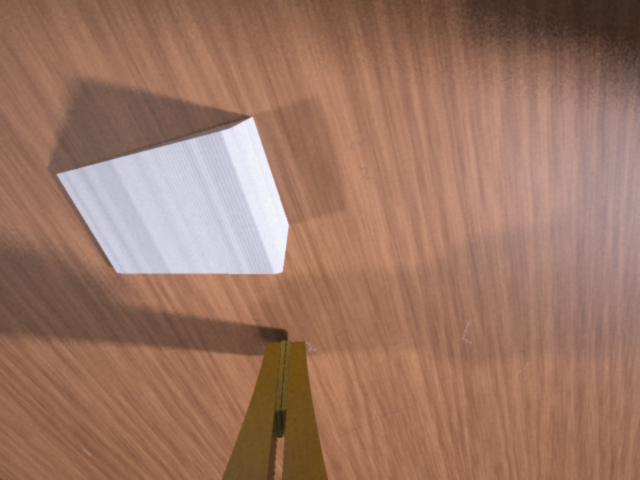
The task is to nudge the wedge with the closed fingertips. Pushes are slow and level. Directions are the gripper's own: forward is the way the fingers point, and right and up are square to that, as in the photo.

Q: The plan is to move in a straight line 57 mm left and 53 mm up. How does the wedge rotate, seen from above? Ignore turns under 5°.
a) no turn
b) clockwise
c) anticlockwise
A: b

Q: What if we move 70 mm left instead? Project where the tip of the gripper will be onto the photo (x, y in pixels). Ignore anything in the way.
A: (104, 359)
